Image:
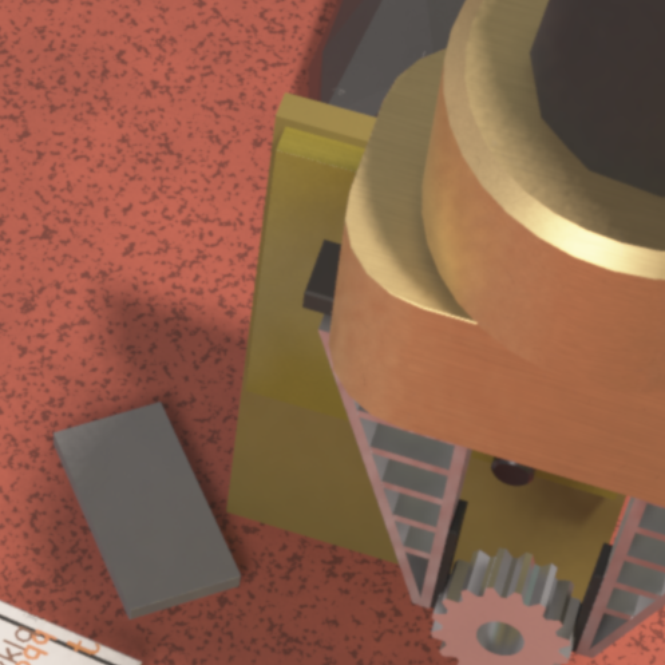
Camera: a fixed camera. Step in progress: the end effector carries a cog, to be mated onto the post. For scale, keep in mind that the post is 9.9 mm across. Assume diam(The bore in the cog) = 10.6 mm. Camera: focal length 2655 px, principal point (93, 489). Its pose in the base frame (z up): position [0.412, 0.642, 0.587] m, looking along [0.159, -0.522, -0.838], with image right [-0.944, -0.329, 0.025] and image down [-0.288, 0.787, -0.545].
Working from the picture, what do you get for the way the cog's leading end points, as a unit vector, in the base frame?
[0.01, -0.98, -0.19]

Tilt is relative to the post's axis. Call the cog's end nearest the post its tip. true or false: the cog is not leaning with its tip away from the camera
false

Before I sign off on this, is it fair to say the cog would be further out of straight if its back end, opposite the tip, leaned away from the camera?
No

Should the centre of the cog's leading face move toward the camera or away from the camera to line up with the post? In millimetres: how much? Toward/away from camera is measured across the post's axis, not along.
toward, 5.9 mm

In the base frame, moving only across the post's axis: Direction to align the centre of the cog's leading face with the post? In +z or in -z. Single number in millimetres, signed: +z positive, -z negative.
6.0

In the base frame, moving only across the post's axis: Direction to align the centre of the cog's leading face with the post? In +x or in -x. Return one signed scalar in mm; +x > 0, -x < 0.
8.1

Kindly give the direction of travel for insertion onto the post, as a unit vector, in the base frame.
[0.00, -1.00, 0.00]
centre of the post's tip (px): (511, 475)
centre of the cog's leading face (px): (512, 598)
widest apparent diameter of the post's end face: 37 px
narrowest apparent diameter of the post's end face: 21 px
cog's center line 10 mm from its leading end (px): (502, 631)
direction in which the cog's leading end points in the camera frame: [0.31, -0.67, 0.67]
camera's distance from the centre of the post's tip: 60.1 cm

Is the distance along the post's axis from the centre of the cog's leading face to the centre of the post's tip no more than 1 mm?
no
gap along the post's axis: 27.5 mm
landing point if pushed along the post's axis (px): (542, 499)
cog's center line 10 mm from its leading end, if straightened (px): (500, 635)
